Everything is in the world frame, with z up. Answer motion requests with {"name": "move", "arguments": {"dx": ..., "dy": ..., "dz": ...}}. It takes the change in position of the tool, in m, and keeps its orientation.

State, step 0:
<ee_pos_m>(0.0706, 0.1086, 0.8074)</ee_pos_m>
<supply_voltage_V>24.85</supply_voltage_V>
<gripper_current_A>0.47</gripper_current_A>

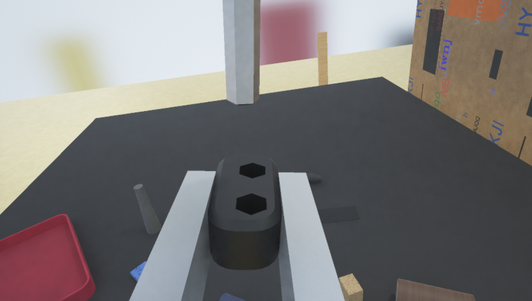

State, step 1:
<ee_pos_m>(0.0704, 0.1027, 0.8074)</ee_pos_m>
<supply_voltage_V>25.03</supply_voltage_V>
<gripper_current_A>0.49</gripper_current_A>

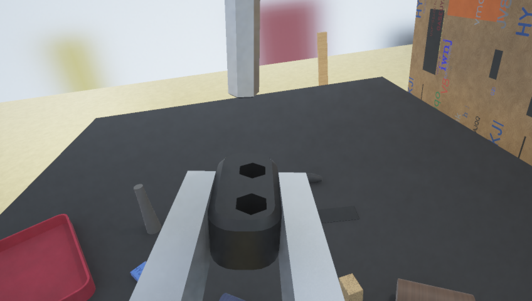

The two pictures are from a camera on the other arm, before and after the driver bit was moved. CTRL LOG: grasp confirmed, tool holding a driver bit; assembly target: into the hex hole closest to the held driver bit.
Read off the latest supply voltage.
25.03 V
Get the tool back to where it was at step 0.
{"name": "move", "arguments": {"dx": 0.0002, "dy": 0.0059, "dz": 0.0000}}
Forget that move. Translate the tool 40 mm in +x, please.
{"name": "move", "arguments": {"dx": 0.0400, "dy": 0.0000, "dz": 0.0000}}
